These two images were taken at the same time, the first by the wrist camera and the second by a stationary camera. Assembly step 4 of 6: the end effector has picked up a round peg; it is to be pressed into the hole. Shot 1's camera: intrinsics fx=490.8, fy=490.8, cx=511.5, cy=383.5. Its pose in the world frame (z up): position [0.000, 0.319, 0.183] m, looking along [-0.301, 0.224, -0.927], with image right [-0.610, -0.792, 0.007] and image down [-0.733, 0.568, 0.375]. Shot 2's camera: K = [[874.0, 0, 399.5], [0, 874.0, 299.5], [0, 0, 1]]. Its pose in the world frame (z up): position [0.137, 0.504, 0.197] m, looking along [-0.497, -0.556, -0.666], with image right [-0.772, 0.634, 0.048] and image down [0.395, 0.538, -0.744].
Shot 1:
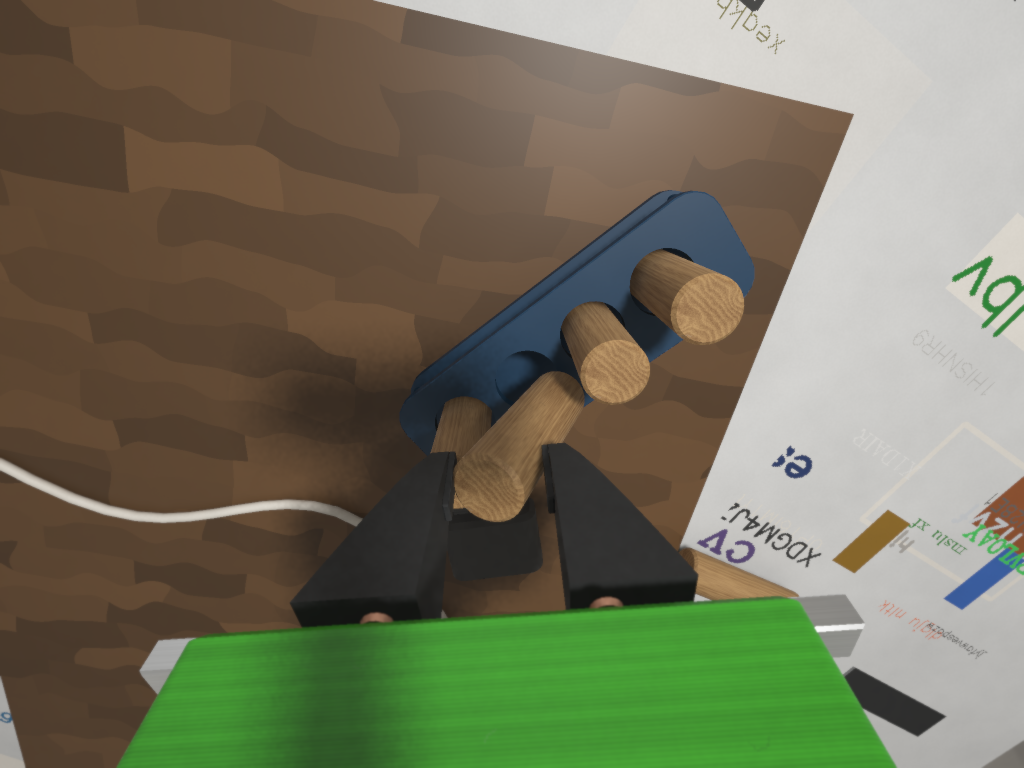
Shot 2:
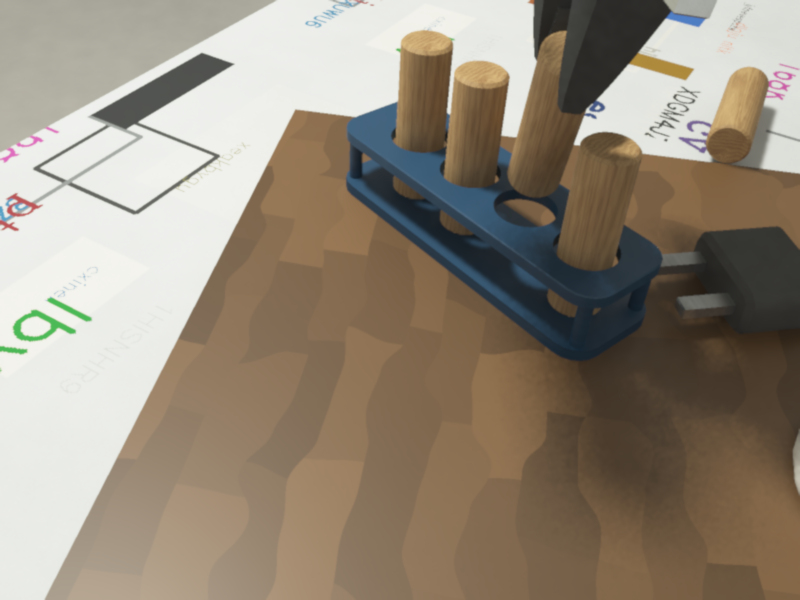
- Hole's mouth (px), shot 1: (526, 380)
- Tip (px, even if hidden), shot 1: (558, 395)
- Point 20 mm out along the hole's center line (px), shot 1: (529, 404)
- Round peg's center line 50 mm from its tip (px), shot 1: (502, 468)
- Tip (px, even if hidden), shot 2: (533, 176)
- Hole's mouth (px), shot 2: (525, 207)
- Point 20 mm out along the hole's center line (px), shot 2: (534, 156)
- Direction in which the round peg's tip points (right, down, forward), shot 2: [-0.04, 0.45, 0.89]
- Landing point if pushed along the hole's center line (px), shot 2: (531, 189)
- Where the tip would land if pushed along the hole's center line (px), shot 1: (557, 389)

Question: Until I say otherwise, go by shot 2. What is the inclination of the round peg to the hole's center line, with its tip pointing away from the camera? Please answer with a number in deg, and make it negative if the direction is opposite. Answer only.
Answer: +21.1

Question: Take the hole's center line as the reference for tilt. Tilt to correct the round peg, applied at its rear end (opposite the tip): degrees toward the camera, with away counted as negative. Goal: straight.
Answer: -21.1°

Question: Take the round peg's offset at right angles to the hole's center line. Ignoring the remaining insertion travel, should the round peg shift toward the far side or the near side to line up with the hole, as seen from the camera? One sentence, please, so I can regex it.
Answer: It should shift toward the near side.

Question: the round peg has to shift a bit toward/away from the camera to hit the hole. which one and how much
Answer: toward, 11.1 mm

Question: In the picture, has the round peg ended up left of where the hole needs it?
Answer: No

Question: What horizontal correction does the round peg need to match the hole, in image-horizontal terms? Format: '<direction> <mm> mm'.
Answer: left 0.8 mm

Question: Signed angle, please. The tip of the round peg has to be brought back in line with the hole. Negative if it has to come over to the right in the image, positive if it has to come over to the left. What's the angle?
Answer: -4.3°
